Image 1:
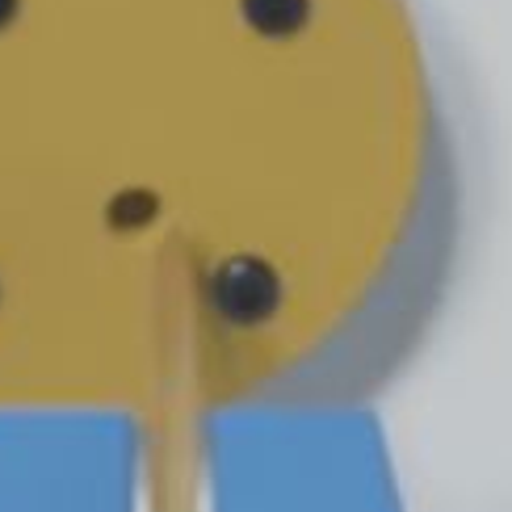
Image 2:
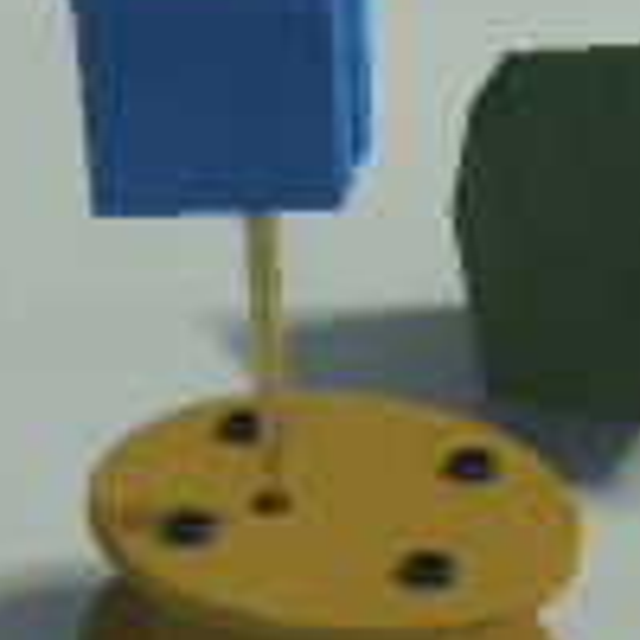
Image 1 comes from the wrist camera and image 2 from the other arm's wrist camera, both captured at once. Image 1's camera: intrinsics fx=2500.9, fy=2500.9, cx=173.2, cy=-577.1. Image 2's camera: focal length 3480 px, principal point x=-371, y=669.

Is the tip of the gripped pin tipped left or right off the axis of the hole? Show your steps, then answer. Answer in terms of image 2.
Tip at x=275, y=484
20 mm back along its center line: x=264, y=277
If it were straight, that would be at x=292, y=290
The difference has a component of 30.1 px left
At about 11.19 px/mm, that's 30.1 / 11.19 = 2.7 mm
Its rear end leans asin(2.7 / 20) = 8° that way, so its tip points right
So: right
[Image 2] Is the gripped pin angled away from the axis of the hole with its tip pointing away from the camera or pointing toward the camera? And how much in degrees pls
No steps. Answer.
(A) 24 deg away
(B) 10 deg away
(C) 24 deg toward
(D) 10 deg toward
D
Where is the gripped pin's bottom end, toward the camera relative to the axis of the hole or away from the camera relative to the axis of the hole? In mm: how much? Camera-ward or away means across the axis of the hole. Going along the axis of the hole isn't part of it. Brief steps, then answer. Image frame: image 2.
Image 2: tip at x=275, y=484, hole at x=266, y=500
Image 1: tip at x=173, y=225, hole at x=136, y=218
Let g be the gap along the axis, d the offset away from image 2's camera, and s the offset to the right in image 2
s ≈ 0.7 mm
In image 2 it looks 1.6 mm out along the axis: 0.87 g + 0.49 d = 1.6
In image 1 it looks 2.4 mm across the axis (right is positive): -0.99 d + 0.15 s = 2.4
Solving: g = 3.1 mm, d = -2.3 mm
So: toward, 2.3 mm
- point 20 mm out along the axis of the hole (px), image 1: x=178, y=368
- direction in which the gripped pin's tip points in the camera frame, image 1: [0.00, -0.32, 0.95]
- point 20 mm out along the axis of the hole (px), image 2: x=283, y=310
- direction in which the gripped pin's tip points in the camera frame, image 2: [0.12, 0.92, 0.36]
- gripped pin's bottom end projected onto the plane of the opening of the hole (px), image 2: x=272, y=513
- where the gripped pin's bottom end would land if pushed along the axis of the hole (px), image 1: x=167, y=204
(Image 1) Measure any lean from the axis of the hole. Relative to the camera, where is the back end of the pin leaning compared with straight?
Away from the camera
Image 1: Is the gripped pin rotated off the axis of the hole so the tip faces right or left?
right
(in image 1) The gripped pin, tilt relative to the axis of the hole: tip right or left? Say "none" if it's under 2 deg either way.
right
